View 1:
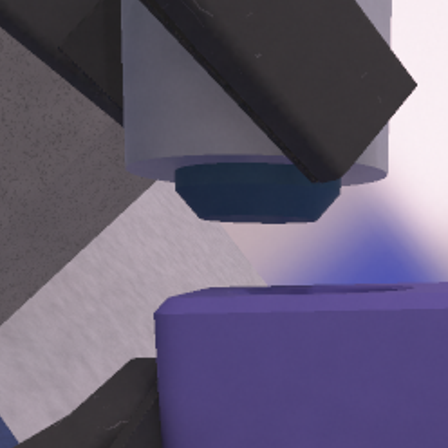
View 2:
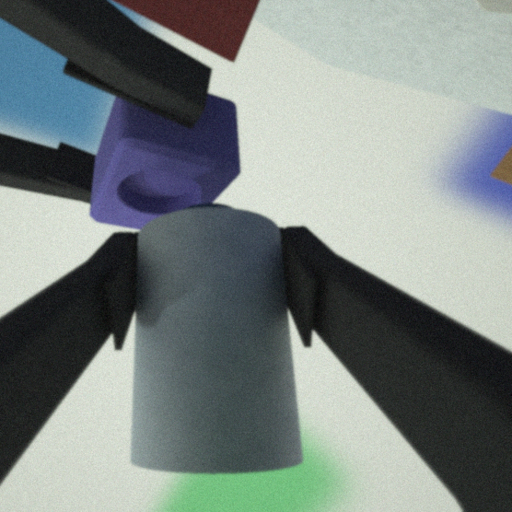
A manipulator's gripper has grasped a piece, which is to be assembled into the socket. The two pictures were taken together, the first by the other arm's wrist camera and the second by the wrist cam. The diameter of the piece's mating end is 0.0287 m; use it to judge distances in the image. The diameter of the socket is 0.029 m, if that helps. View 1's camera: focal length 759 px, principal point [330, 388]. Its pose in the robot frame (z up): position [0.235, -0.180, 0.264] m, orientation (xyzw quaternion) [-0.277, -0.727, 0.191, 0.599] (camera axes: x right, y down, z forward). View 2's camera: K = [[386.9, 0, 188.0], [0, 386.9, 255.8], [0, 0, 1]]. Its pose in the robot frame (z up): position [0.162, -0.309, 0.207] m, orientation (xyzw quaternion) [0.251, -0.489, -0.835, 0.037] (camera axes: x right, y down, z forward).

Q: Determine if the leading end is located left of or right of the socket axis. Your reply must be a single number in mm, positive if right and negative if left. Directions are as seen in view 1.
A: -10.1
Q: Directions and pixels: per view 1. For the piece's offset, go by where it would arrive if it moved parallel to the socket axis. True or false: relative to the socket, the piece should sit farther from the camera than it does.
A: False
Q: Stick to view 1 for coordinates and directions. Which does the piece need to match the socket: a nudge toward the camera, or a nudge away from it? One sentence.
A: It needs a nudge toward the camera.
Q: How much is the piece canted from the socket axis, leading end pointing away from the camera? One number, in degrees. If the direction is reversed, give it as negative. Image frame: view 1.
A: -1
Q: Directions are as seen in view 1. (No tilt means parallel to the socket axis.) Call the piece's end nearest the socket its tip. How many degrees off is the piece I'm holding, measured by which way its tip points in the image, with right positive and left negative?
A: -2°
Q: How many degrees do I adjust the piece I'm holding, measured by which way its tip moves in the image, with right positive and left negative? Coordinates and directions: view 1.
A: 2°
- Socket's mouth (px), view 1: [321, 289]
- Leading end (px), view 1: [258, 219]
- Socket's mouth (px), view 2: [159, 195]
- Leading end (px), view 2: [207, 217]
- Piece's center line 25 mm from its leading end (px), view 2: [210, 291]
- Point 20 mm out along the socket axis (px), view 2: [158, 247]
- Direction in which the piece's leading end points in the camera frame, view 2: [-0.01, -0.94, 0.34]
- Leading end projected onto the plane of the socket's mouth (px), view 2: [206, 186]
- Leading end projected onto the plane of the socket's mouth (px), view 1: [261, 287]
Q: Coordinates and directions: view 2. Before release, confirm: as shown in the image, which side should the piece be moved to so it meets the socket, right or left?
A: Left
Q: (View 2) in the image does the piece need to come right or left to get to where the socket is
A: left
